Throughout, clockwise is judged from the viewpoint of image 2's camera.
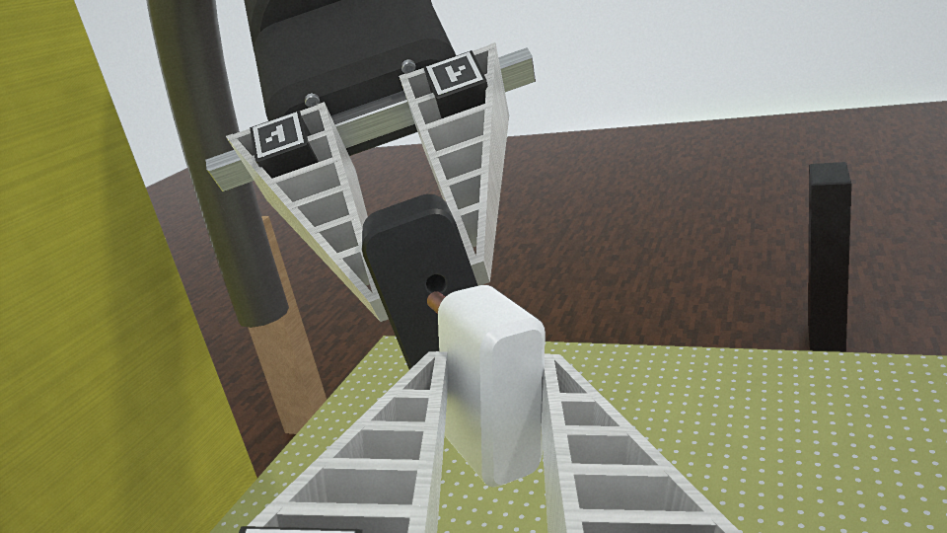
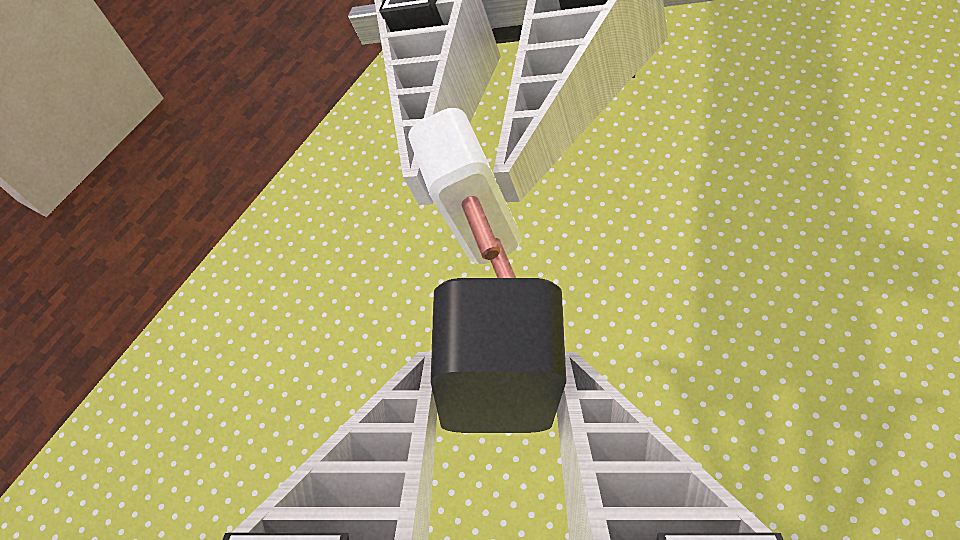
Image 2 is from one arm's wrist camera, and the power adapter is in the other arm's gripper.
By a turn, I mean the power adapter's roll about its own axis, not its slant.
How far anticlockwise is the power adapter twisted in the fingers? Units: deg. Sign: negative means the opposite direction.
-2
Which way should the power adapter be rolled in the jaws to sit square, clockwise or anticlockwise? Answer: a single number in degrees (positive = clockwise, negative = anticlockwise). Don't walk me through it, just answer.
-2
